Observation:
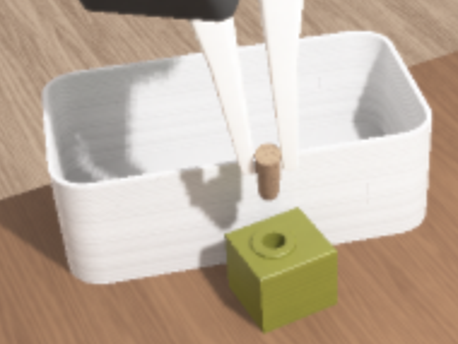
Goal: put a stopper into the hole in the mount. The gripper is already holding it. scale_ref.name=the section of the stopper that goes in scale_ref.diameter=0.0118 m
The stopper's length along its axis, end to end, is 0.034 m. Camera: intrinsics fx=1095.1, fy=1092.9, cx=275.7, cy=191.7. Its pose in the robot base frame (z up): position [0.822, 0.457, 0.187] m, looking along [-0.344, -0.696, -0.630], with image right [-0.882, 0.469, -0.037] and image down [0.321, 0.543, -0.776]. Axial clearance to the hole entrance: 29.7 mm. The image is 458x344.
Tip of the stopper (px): (268, 192)
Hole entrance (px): (273, 240)
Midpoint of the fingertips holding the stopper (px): (269, 170)
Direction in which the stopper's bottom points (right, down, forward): [0.00, 0.52, 0.86]
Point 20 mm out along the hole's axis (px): (272, 210)
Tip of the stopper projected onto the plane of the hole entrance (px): (271, 237)
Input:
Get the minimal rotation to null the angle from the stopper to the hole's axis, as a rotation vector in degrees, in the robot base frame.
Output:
[18, -8, 0]
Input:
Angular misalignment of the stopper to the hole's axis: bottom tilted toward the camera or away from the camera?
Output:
Away
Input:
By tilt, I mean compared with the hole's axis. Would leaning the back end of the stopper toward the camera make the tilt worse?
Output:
Yes
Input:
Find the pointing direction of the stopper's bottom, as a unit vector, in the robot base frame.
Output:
[-0.13, -0.32, -0.94]
